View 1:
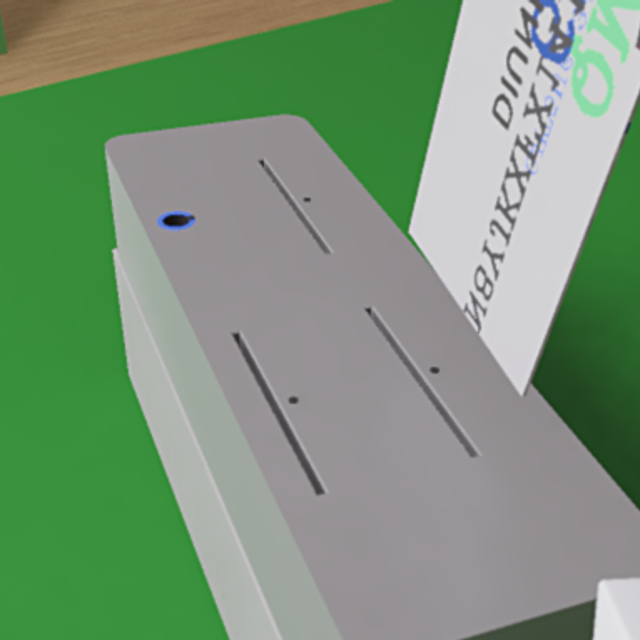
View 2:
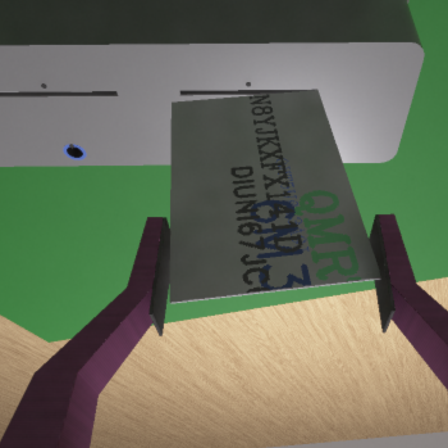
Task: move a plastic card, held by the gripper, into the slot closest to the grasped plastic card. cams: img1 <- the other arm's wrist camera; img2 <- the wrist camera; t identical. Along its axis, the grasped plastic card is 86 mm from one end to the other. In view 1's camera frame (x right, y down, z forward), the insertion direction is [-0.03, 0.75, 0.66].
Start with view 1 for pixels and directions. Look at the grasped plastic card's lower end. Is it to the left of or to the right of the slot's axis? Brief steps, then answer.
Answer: Leading end at [462, 308], slot at [417, 374]
Gap along the axis ≈ 14.4 mm
Pushed straight in, it lands at [454, 364]
Its miss has a component of 36.1 px to the right
Scale that way ≈ 4.7 px/mm
Offset = 36.1 / 4.7 = 7.7 mm
Final answer: right
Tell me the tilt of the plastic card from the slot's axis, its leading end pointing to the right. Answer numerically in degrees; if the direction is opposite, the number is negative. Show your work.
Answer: Leading end at [462, 308]
50 mm back along its center line: [532, 76]
If it were straight, that would be at [495, 63]
The difference has a component of 37.8 px to the right
At about 5.87 px/mm, that's 37.8 / 5.87 = 6.4 mm
Its back end leans asin(6.4 / 50) = 7° that way, so its leading end points to the left
Final answer: -7
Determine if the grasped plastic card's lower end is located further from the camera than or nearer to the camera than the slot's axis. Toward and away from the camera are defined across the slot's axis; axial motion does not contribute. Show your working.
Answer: View 1: leading end at [462, 308], slot at [417, 374]
View 2: leading end at [245, 96], slot at [248, 92]
Let g be the gap along the axis, d the offset away from view 1's camera, and s the offset to the right in view 1
s ≈ 7.7 mm
In view 1 it looks 14.4 mm out along the axis: 0.8 g + 0.6 d - 0.01 s = 14.4
In view 2 it looks -1.2 mm across the axis (right is positive): -0.9 d + 0.43 s = -1.2
Solving: g = 14.3 mm, d = 5.0 mm
Final answer: further
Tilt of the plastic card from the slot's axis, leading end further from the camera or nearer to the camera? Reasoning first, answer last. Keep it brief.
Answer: If it were straight, the plastic card would be seen about 57° from end-on
It's seen about 54° from end-on
Its back end leans 57 - 54 = 3° nearer to the camera, so its leading end points further from the camera
Final answer: further
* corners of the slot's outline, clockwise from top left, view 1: [366, 308], [372, 307], [478, 452], [470, 454]
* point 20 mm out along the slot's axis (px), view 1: [425, 293]
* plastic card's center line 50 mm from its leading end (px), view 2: [261, 191]
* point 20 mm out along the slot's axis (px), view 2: [248, 126]
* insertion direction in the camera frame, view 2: [-0.01, -0.81, 0.58]
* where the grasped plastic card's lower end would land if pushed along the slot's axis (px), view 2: [246, 72]
